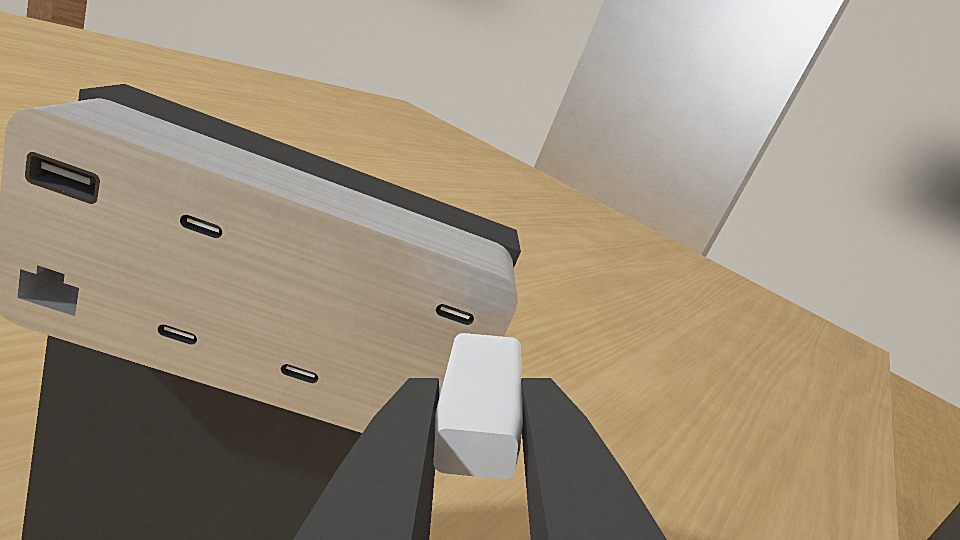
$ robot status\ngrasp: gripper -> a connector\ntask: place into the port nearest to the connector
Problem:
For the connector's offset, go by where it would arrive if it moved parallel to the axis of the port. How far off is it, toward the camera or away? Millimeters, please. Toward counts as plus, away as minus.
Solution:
-2.8 mm
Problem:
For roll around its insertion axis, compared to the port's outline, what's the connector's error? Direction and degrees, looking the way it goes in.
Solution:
Counterclockwise 17°
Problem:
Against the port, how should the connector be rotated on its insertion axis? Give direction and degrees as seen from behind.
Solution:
Clockwise 17°
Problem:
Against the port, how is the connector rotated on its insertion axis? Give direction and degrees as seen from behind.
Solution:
Anticlockwise 17°
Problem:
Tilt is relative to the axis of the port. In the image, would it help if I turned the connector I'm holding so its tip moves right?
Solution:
No
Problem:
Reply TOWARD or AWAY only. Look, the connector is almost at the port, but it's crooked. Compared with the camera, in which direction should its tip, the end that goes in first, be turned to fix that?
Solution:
TOWARD
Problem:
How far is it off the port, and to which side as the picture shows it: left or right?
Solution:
7.4 mm to the right
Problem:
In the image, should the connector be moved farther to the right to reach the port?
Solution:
No
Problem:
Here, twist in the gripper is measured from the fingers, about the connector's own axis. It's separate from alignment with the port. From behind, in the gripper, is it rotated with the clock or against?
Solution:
with
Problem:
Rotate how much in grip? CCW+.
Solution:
+4°
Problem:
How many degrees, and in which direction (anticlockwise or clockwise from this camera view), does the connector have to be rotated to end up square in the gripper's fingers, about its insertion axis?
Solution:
4°, anticlockwise
